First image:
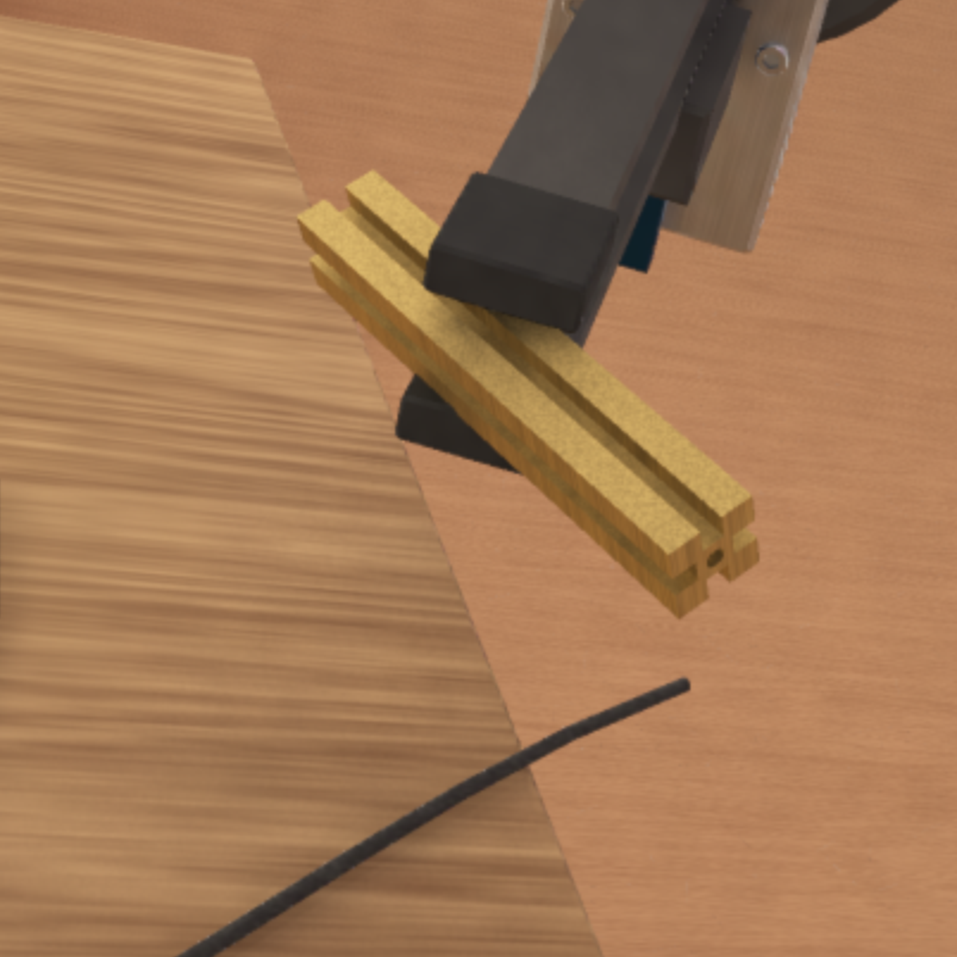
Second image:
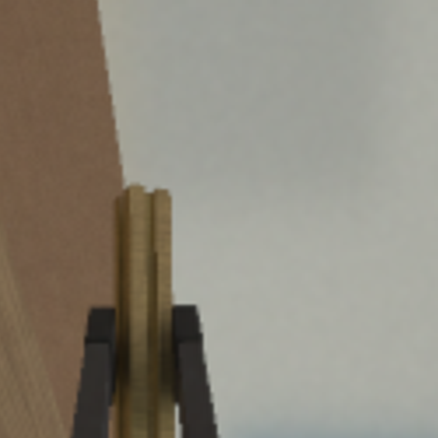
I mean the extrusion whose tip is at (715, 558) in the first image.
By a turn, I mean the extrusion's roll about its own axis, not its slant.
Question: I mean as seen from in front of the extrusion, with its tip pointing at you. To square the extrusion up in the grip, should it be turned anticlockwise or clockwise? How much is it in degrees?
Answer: 24° clockwise
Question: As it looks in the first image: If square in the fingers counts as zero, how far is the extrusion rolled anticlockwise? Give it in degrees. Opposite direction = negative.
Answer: 24
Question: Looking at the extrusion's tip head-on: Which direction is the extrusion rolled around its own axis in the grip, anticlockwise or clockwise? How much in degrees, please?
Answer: 24° anticlockwise
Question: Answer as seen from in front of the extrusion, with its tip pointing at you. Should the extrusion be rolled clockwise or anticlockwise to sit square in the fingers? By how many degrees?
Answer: 24° clockwise
